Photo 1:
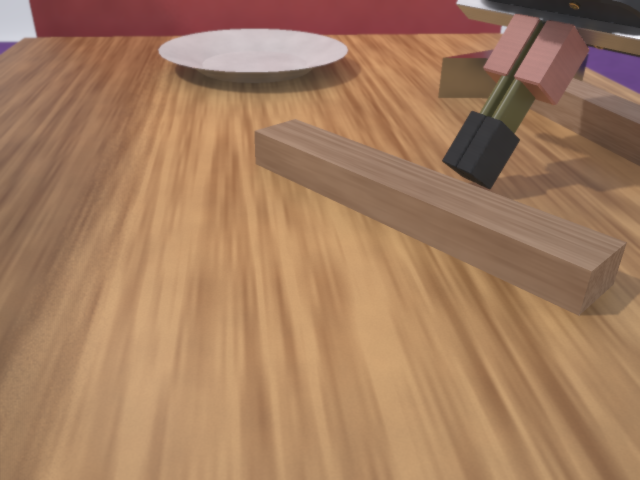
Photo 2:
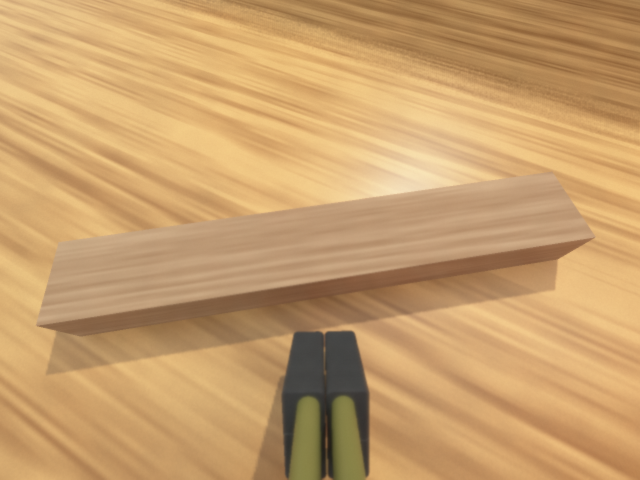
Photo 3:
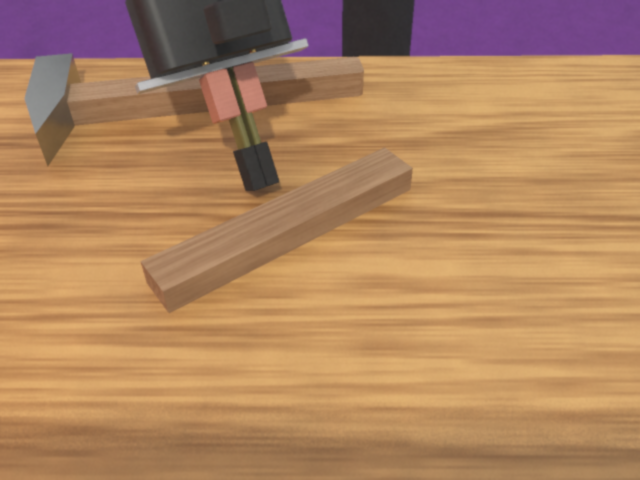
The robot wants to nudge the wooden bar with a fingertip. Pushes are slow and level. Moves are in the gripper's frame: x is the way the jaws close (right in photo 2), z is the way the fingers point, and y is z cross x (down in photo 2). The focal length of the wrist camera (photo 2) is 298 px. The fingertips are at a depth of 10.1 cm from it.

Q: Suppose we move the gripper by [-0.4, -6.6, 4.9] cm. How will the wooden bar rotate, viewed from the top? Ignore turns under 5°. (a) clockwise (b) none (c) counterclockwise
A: a

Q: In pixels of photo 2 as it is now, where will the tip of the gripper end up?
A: [311, 173]
